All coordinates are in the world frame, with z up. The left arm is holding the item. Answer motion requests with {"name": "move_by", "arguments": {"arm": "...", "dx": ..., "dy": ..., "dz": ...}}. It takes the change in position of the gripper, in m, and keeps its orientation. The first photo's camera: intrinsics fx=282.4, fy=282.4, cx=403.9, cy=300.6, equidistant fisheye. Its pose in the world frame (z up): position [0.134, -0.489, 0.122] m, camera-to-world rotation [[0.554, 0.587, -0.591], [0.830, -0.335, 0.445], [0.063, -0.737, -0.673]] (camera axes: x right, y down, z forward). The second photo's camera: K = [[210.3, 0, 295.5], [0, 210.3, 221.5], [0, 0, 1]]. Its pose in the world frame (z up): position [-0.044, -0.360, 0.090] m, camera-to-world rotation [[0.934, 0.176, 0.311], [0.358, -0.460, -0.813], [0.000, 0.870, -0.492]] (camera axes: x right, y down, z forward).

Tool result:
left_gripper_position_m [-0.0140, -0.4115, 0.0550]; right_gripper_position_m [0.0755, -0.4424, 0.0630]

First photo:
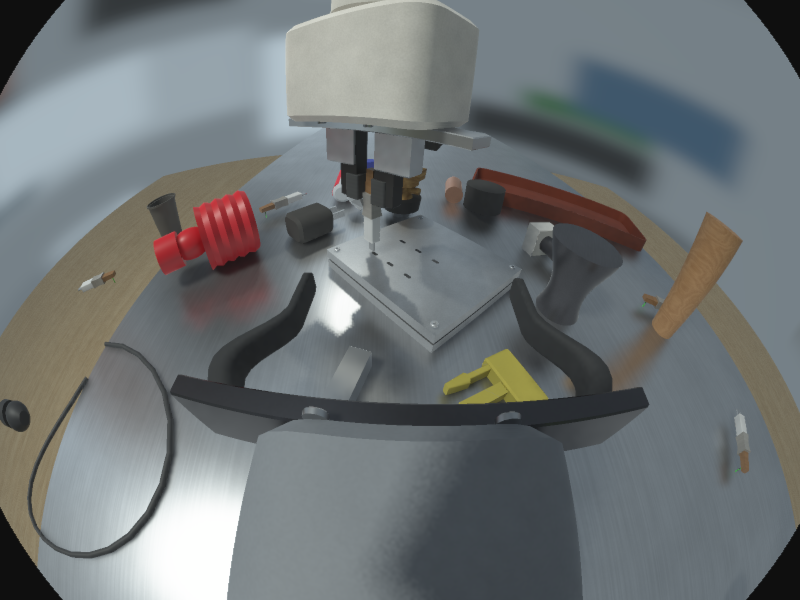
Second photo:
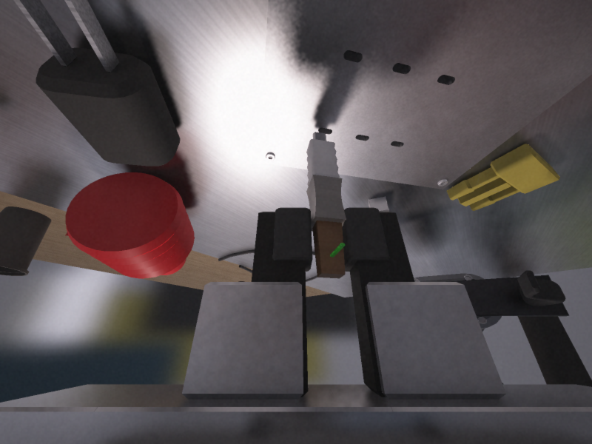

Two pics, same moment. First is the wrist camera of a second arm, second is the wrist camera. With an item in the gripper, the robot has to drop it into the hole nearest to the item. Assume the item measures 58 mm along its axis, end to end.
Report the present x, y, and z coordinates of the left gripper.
[-0.0140, -0.4115, 0.0550]
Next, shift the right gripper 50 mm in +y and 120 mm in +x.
{"name": "move_by", "arguments": {"arm": "right", "dx": 0.1200, "dy": 0.0500, "dz": 0.0000}}
